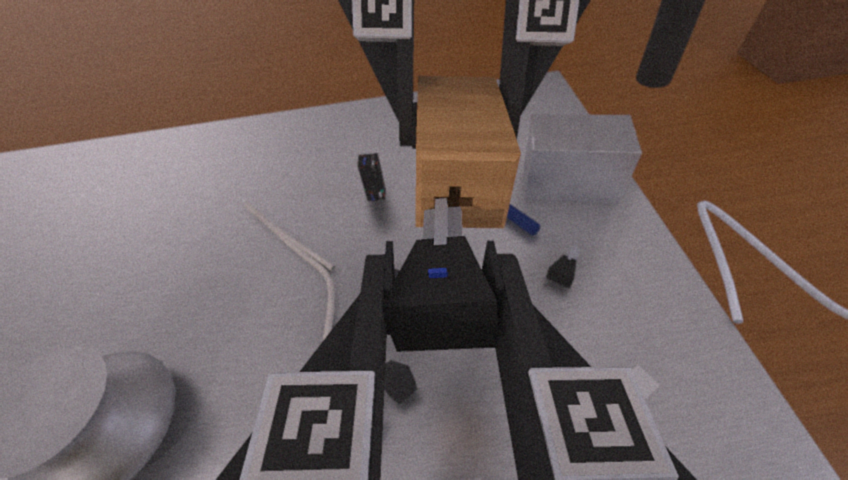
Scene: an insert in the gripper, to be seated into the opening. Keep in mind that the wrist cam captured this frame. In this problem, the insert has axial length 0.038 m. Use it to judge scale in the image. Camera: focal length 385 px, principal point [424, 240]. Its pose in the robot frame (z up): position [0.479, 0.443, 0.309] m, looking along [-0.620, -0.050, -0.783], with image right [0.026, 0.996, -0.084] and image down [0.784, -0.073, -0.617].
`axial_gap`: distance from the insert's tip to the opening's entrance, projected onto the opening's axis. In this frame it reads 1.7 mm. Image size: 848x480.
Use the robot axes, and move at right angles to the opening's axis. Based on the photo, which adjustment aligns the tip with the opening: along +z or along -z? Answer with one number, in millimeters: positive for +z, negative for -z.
+1.6
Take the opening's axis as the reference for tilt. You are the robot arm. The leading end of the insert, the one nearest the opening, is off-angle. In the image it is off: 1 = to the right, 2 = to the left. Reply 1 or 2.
1
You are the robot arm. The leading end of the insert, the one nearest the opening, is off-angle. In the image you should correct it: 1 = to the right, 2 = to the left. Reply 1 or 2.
2
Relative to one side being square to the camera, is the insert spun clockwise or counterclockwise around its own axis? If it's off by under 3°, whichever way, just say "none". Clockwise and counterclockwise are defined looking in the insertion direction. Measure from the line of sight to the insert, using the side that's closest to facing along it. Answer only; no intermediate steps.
counterclockwise
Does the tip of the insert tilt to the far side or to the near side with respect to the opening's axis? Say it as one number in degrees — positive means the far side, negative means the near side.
0
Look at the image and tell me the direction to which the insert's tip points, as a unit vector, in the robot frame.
[-0.99, 0.06, -0.14]
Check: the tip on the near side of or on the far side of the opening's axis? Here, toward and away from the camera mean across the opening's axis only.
far side
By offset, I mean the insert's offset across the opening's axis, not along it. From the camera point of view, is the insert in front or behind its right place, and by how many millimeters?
Behind, 1.6 mm
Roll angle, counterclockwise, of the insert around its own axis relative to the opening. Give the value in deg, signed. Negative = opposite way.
+10
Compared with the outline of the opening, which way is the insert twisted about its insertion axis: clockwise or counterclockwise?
It's twisted counterclockwise.
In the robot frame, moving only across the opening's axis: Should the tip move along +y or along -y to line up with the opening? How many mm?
3.3 mm +y
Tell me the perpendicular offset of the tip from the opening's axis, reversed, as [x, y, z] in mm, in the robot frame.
[-0.2, 3.3, 1.6]
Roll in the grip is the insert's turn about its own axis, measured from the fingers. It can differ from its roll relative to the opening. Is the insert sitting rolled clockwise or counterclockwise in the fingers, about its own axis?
counterclockwise
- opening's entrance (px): [454, 202]
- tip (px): [443, 212]
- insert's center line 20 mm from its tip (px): [442, 264]
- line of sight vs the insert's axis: 40°
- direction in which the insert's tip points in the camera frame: [0.04, -0.69, 0.72]
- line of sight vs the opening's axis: 39°
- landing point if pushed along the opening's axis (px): [442, 208]
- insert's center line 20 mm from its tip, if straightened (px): [445, 264]
